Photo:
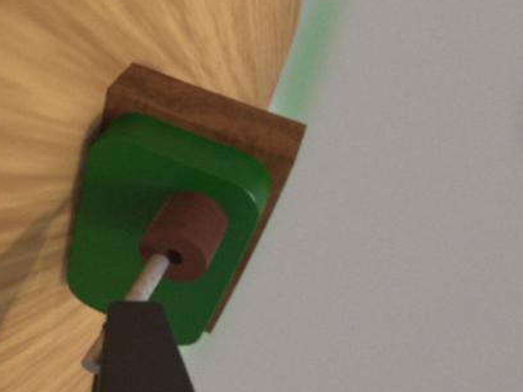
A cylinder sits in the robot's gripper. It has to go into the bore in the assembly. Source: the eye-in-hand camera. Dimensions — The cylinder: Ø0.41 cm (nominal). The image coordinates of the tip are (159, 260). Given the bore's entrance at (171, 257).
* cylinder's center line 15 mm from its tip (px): (128, 310)
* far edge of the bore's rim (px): (168, 263)
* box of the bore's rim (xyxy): [162, 250, 181, 265]
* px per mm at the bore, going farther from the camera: 3.0
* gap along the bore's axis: 2.1 mm
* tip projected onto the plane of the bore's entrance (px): (163, 254)
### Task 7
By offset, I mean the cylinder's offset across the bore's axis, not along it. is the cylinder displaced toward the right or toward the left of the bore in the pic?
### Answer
toward the left
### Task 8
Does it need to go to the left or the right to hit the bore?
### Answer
right
